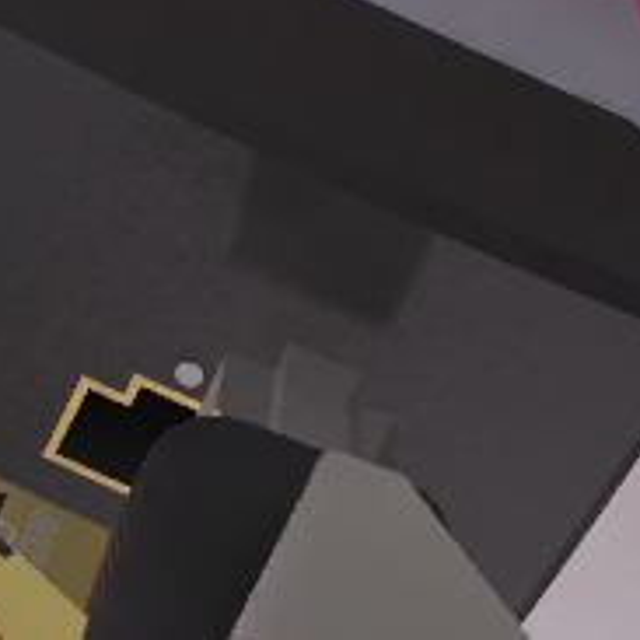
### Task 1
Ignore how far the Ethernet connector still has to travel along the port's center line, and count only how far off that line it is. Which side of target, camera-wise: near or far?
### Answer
Near.

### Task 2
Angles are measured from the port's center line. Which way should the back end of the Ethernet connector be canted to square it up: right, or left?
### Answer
It should be canted left.

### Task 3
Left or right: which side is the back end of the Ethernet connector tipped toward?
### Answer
Right

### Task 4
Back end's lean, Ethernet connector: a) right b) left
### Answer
a

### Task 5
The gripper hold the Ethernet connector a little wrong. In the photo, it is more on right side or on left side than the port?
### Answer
Right side

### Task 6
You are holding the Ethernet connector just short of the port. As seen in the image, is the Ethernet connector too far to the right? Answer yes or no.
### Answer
Yes

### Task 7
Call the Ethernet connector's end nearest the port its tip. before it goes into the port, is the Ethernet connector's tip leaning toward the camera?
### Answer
no

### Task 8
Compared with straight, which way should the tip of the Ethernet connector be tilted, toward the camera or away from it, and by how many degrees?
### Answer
Toward the camera, 8.6°

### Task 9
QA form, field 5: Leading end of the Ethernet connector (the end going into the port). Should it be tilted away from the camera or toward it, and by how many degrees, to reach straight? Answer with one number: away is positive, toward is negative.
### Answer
-8.6°
